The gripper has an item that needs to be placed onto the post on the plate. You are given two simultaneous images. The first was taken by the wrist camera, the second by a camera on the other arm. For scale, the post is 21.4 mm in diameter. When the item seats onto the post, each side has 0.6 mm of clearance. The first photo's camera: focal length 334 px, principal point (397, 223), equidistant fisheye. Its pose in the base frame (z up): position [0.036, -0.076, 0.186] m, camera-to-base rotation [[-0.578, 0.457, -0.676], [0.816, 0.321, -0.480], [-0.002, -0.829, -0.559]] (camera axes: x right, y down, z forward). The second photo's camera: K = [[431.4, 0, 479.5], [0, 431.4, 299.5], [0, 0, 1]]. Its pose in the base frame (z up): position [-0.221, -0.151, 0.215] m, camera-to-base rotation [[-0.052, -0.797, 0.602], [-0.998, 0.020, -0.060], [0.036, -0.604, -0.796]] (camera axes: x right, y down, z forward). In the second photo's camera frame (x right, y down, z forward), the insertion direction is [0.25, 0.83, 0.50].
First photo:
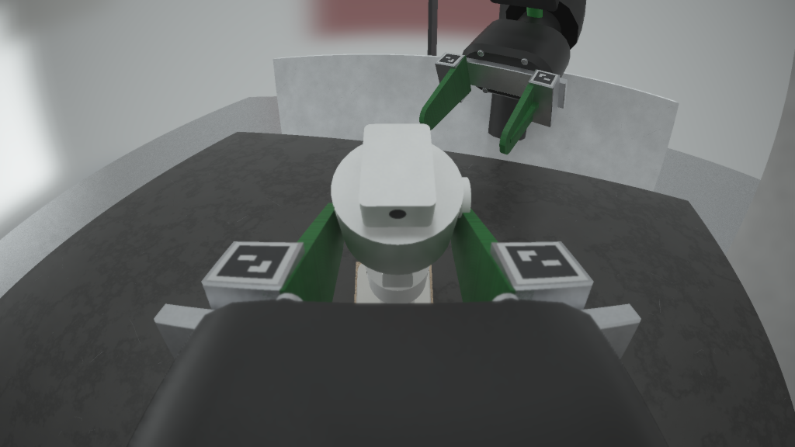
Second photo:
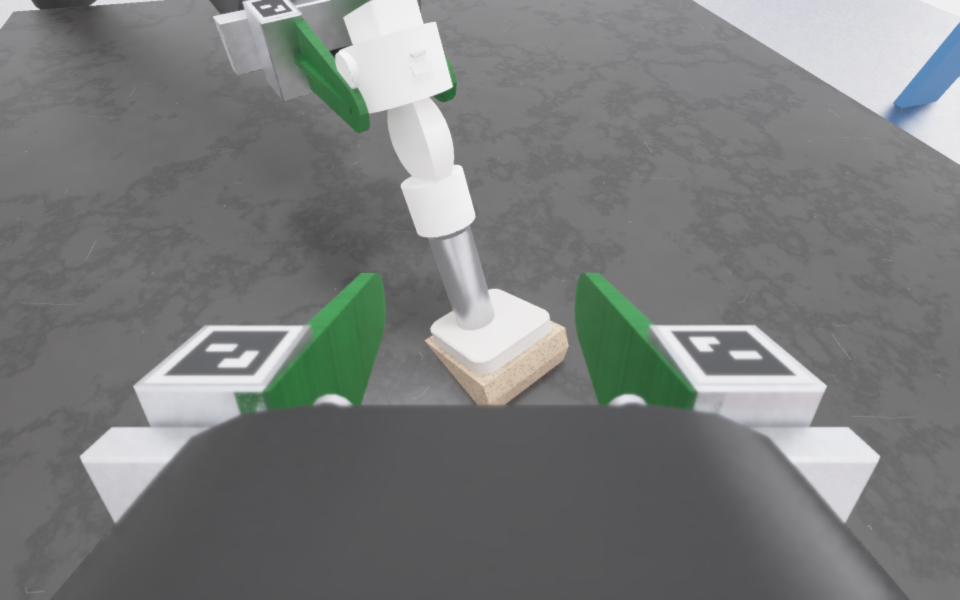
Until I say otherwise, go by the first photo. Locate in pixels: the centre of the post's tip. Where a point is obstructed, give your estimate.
(397, 279)
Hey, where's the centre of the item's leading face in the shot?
(397, 277)
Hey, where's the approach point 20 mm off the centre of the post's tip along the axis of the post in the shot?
(397, 265)
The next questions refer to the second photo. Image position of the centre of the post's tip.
(448, 230)
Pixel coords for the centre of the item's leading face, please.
(446, 223)
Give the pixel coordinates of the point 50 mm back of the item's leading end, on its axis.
(412, 116)
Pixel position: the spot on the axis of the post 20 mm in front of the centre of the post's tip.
(436, 191)
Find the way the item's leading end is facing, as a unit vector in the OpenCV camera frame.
[0.25, 0.83, 0.50]
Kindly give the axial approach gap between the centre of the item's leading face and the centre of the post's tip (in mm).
3.6 mm
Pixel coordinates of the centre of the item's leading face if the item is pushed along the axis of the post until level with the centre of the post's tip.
(448, 230)
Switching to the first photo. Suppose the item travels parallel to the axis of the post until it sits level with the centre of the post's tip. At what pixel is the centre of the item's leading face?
(397, 279)
